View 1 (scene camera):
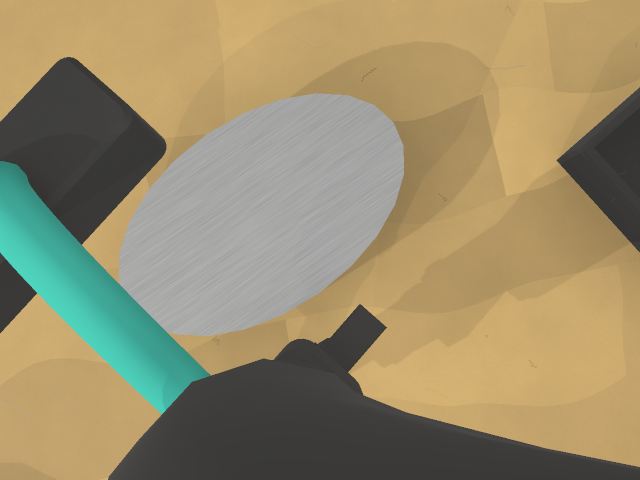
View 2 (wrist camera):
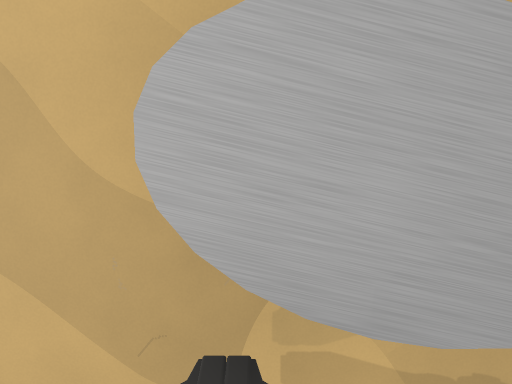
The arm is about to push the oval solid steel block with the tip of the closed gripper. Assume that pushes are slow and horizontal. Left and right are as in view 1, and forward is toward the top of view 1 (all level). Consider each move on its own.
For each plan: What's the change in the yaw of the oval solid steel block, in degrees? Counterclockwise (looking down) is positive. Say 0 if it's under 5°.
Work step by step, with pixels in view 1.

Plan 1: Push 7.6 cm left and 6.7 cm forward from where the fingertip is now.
Center of mass: [265, 216]
Path: [296, 389] to [134, 244]
Looking along the push, its line passes 5.0 cm left of the center of mass.
Pushing on the left turns it clockwise.
Answer: -45

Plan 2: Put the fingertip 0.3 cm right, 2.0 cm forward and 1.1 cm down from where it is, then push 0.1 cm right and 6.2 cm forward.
Center of mass: [265, 216]
Path: [304, 342] to [306, 213]
Looking along the push, its line passes 1.9 cm right of the center of mass.
Pushing on the right turns it counterclockwise.
Answer: 29

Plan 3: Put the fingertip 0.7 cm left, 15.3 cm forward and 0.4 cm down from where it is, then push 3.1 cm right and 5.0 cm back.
Center of mass: [265, 216]
Path: [282, 66] to [346, 168]
Looking along the push, its line passes 4.5 cm left of the center of mass.
Pushing on the left turns it clockwise.
Answer: -32
